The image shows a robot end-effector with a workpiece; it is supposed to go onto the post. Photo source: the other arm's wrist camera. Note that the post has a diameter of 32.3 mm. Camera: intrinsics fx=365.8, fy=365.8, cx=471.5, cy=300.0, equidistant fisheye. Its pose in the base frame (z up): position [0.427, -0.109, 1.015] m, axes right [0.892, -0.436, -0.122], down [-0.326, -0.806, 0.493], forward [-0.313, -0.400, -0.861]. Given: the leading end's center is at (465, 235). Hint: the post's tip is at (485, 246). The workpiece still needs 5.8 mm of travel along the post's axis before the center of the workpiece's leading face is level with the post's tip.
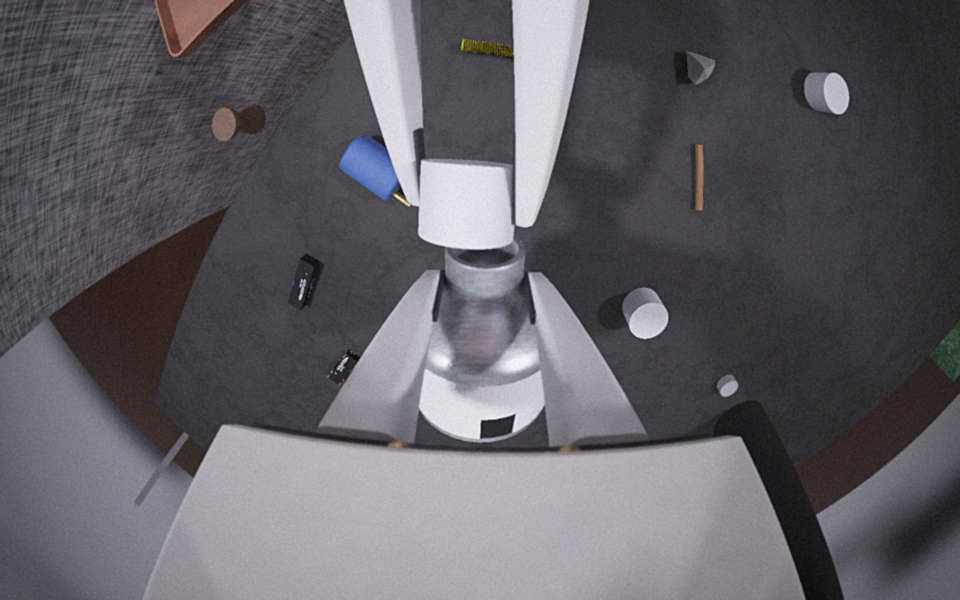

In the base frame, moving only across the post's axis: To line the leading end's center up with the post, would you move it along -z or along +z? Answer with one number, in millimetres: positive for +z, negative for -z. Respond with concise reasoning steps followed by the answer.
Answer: Move right ≈ 7.7 mm, along [0.89, -0.44, -0.11]
Move to the far side ≈ 1.3 mm, along [-0.02, 0.21, -0.98]
z: 7.7 × -0.11 + 1.3 × -0.98 = -2.1 mm
Final answer: -2.1
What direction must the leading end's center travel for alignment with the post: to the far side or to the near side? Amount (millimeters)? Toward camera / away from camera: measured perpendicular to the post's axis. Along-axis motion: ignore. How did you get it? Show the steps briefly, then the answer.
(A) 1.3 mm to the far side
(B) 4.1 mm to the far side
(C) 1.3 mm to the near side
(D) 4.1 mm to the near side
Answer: Leading end at (465, 235), post at (485, 246)
Gap along the axis ≈ 5.8 mm
Pushed straight on, it lands at (465, 247)
Its miss has a component of 1.7 px to the near side
Scale that way ≈ 1.32 px/mm
Offset = 1.7 / 1.32 = 1.3 mm
Final answer: A
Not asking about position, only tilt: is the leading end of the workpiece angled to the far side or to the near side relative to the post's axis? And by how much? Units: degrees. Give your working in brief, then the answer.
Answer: If it were straight, the workpiece would be seen about 60° from end-on
It's seen about 75° from end-on
Its rear end leans 75 - 60 = 15° to the far side, so its leading end points to the near side
Final answer: 15° to the near side
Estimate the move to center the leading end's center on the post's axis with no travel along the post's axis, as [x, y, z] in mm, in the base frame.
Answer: [6.8, -3.1, -2.1]
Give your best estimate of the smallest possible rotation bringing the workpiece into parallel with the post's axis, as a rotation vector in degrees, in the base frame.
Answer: [14, -8, 2]
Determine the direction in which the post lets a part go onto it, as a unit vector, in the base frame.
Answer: [-0.46, -0.87, -0.18]
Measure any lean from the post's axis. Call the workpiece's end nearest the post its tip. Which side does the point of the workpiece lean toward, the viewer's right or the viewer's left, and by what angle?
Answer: The viewer's left, 4°
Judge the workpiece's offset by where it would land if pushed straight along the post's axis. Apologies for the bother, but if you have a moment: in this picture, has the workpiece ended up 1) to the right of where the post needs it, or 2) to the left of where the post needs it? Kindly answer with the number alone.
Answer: 2
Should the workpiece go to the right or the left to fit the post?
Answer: It should go to the right.
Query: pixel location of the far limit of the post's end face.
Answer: (484, 227)
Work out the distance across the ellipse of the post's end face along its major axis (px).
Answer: 77
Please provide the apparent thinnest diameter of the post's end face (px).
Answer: 41
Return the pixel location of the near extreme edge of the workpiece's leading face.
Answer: (465, 248)
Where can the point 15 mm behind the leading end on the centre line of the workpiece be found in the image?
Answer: (468, 197)
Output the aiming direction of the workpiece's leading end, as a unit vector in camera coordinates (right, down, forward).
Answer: [-0.07, 0.90, 0.42]
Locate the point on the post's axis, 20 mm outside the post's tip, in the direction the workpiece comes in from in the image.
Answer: (486, 200)
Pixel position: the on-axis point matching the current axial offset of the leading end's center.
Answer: (485, 233)
